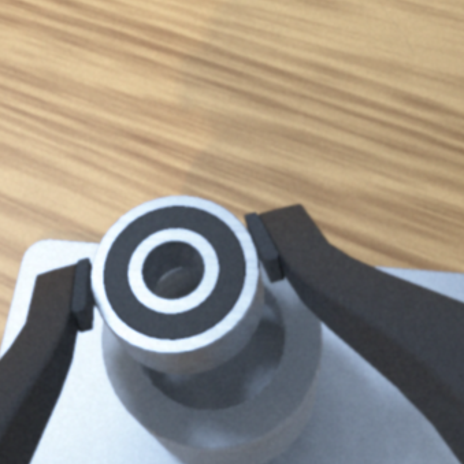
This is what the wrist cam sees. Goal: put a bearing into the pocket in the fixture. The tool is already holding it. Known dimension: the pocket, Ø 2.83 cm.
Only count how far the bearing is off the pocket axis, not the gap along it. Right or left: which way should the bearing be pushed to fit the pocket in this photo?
It should be pushed to the right.

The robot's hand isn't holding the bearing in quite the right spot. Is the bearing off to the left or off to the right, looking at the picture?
It's off to the left.

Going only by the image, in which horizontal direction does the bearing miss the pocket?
Leftward

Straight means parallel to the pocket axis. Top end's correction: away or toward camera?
toward

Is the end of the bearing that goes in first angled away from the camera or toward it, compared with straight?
toward

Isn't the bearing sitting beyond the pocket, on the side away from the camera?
Yes

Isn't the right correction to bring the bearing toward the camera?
Yes

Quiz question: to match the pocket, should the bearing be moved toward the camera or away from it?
Toward it
